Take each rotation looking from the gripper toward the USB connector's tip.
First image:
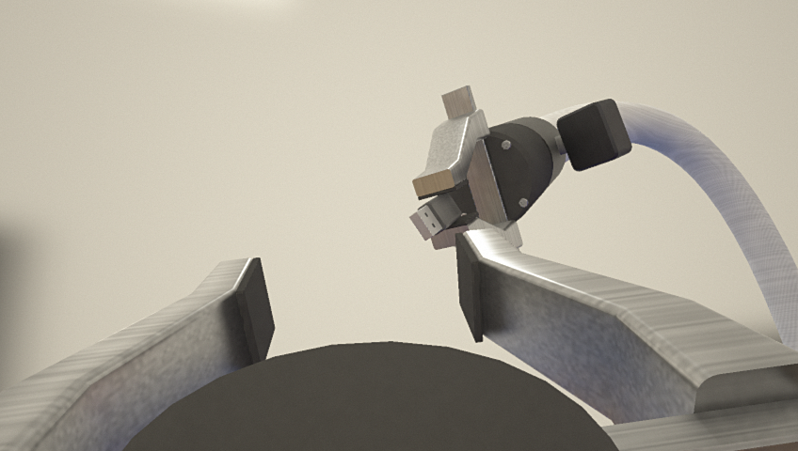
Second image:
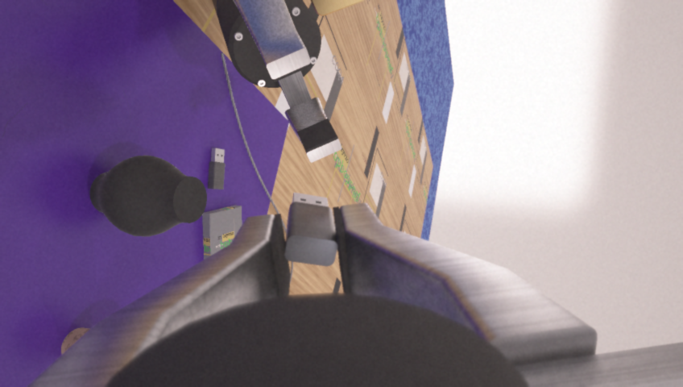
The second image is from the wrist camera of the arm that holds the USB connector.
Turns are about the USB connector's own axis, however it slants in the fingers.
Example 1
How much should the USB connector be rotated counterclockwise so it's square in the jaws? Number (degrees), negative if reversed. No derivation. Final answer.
17
